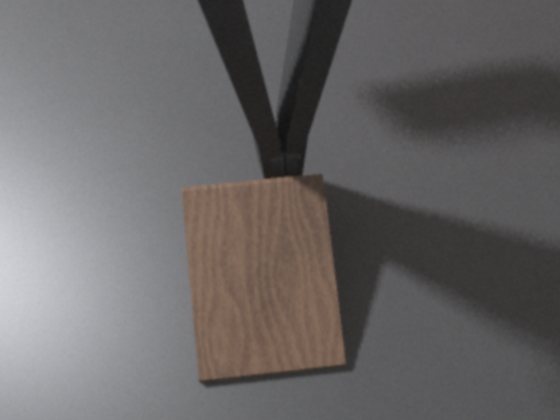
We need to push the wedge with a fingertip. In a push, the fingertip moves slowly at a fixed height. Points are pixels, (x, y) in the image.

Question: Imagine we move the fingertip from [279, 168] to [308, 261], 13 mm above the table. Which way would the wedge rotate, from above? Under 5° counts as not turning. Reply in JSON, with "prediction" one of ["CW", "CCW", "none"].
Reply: {"prediction": "CW"}

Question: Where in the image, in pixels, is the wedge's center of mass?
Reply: [260, 260]

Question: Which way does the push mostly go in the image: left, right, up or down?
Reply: down
